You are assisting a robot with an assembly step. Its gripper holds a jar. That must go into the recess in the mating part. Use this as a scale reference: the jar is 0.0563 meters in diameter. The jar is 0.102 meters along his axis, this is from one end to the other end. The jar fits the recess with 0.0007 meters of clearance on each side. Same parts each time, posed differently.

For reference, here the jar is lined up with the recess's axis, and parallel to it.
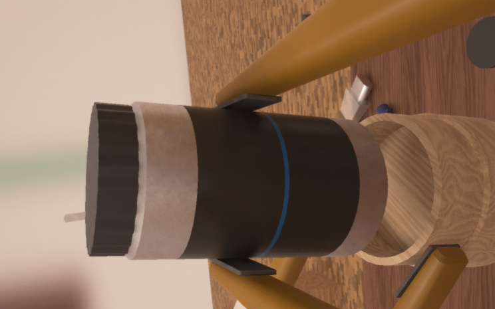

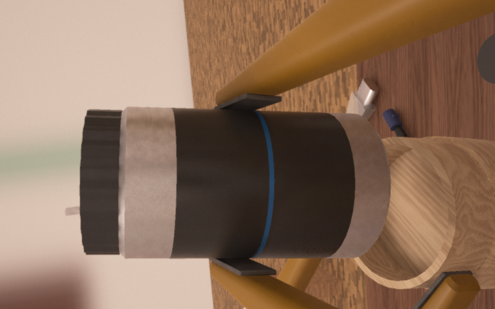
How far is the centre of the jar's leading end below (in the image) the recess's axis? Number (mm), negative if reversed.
-10
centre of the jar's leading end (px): (351, 185)
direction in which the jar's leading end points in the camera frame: [1.00, 0.02, 0.10]

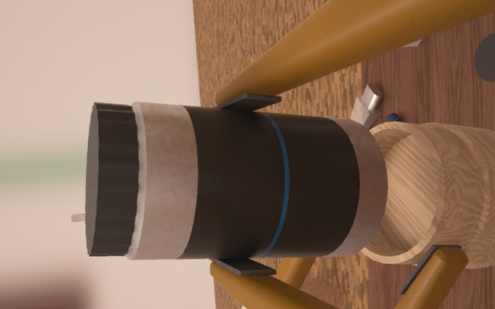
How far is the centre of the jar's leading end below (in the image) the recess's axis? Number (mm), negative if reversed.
-1
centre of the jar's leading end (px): (341, 187)
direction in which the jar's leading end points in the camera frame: [0.96, 0.04, 0.27]

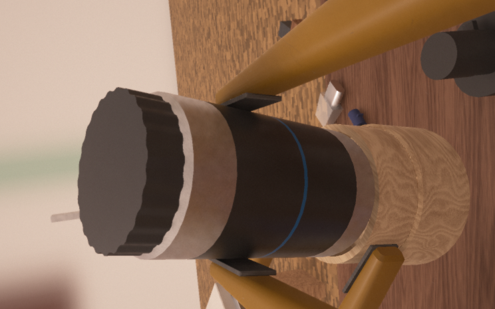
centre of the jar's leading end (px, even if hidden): (319, 192)
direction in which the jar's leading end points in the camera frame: [0.84, 0.09, 0.53]

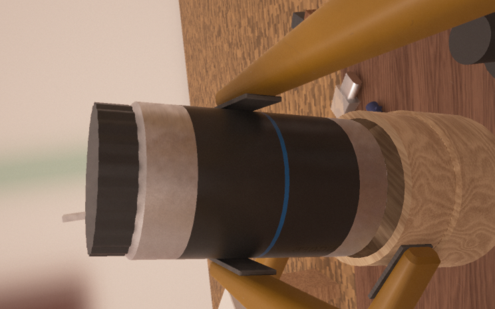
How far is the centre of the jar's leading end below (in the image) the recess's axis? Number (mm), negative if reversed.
0
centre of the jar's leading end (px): (341, 187)
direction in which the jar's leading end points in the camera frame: [0.96, 0.04, 0.27]
